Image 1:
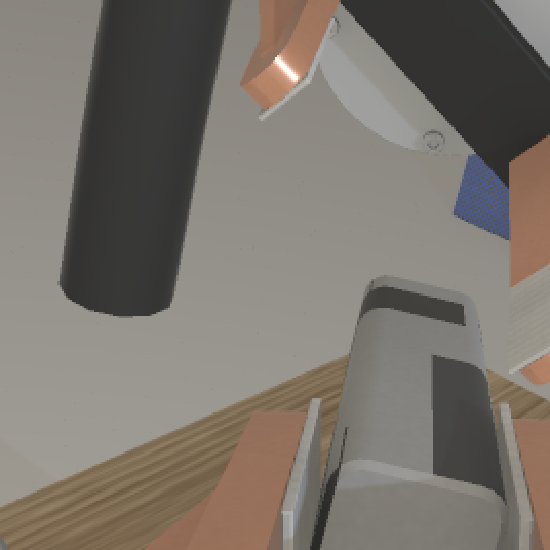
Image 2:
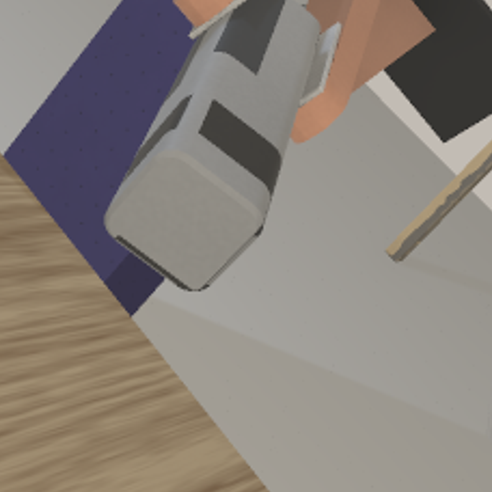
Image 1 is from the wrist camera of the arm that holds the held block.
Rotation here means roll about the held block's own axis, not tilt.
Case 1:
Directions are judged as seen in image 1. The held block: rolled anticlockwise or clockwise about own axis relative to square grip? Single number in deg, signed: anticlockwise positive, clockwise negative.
-12
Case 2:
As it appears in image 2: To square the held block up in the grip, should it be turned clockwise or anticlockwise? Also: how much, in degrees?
Clockwise, 12 degrees
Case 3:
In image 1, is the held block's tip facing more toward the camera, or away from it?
Away
